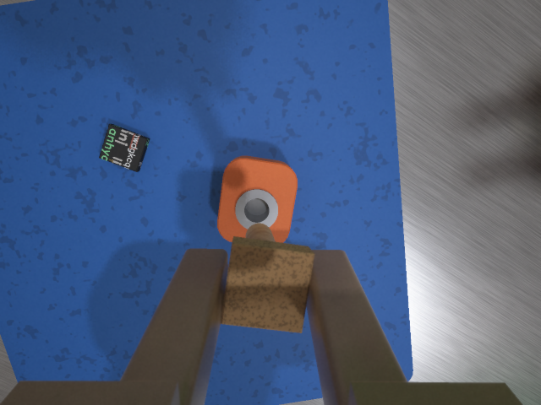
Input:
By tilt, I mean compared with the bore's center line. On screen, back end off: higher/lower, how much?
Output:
Higher, 6.9°

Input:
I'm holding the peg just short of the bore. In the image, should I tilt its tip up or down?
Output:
Up

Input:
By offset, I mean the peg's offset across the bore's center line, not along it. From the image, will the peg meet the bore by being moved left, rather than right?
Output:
Yes

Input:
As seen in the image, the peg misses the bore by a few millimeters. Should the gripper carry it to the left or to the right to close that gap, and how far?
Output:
To the left, 1.2 mm

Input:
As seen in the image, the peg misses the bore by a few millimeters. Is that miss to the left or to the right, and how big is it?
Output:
To the right, 1.2 mm

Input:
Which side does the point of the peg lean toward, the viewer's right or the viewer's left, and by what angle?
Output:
The viewer's left, 1.7°

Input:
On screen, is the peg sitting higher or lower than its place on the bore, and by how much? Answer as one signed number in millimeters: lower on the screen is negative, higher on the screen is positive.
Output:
-4.0 mm

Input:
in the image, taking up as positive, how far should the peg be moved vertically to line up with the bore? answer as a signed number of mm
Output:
+4.0 mm

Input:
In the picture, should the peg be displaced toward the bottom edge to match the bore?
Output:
No
